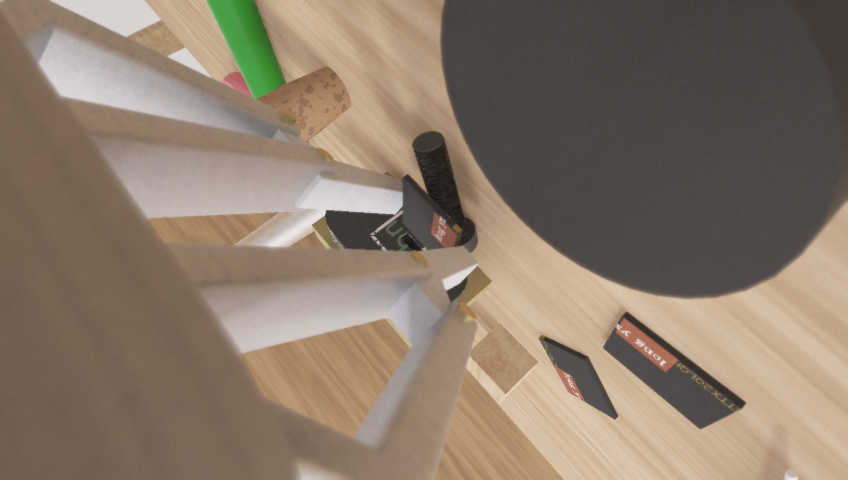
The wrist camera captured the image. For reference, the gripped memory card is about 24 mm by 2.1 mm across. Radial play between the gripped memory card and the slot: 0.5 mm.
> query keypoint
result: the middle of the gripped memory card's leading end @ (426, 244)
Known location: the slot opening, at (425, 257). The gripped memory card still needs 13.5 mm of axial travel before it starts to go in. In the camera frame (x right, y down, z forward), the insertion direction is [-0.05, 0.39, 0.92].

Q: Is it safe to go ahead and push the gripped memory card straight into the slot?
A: Yes. It's lined up and straight, so push it straight in.
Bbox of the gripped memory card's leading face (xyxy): [402, 219, 451, 271]
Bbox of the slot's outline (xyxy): [401, 232, 449, 284]
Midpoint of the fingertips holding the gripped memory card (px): (427, 229)
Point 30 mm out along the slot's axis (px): (429, 225)
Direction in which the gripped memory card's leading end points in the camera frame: [-0.05, 0.39, 0.92]
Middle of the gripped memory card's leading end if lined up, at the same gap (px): (426, 244)
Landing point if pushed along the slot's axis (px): (424, 258)
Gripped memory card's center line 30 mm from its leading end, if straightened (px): (431, 206)
